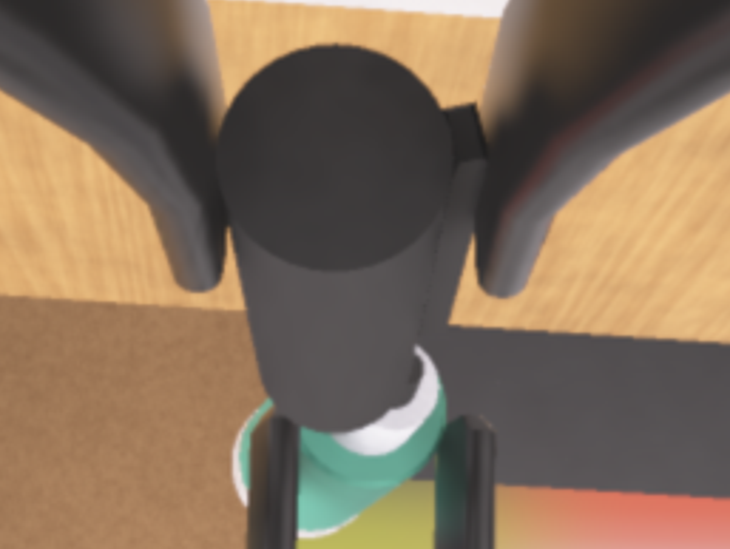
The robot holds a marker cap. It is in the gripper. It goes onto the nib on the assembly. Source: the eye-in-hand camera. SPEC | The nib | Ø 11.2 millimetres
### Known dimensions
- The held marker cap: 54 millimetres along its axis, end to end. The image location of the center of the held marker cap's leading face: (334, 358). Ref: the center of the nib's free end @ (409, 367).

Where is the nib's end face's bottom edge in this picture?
(409, 383)
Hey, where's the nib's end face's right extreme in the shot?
(425, 368)
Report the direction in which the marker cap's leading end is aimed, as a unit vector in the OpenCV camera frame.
[0.00, 0.15, 0.99]
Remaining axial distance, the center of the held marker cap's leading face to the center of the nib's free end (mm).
8.3 mm
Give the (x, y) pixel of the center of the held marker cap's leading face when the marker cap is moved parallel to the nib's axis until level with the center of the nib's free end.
(315, 380)
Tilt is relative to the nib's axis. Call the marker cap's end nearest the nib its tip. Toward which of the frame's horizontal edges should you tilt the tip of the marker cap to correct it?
Toward the bottom edge
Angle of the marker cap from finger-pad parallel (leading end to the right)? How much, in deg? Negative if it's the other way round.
0
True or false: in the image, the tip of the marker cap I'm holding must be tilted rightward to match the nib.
False
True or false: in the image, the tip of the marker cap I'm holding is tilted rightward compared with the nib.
True
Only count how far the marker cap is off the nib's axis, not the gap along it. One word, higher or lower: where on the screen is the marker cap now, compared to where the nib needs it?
lower
